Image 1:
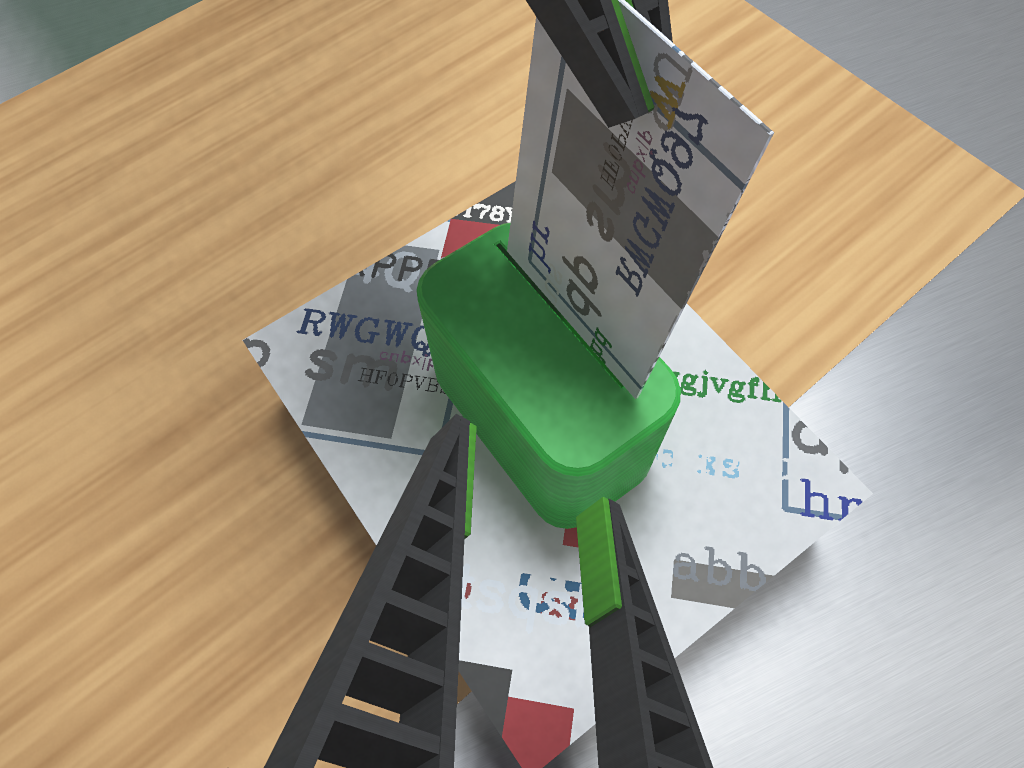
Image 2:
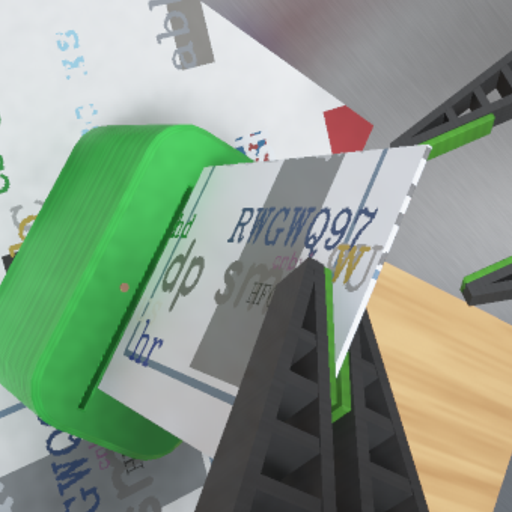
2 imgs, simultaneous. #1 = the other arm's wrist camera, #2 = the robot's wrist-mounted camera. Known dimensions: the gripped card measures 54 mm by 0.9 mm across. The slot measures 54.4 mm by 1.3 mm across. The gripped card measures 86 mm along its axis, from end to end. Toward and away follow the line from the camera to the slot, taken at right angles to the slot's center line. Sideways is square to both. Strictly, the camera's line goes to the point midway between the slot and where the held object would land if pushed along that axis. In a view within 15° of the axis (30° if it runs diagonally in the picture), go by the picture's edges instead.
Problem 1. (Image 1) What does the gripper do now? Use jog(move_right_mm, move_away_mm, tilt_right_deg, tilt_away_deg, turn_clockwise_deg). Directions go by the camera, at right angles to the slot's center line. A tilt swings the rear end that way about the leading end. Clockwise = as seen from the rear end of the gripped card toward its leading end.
jog(-3.3, 4.2, -5, -3, 0)
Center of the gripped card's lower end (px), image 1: (569, 321)
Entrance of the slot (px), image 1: (557, 310)
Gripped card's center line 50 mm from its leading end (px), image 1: (607, 186)
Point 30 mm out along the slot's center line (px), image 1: (563, 242)
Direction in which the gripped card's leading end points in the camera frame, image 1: [-0.08, 0.47, 0.88]
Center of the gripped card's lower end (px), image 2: (154, 274)
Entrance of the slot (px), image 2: (138, 294)
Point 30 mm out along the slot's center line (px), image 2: (199, 317)
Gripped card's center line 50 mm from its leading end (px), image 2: (250, 293)
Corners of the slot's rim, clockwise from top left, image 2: (187, 189), (192, 191), (86, 405), (81, 403)
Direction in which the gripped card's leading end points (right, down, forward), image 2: [-0.47, 0.03, 0.88]
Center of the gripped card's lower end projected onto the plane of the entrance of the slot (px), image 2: (150, 273)
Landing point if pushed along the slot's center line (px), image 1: (569, 325)
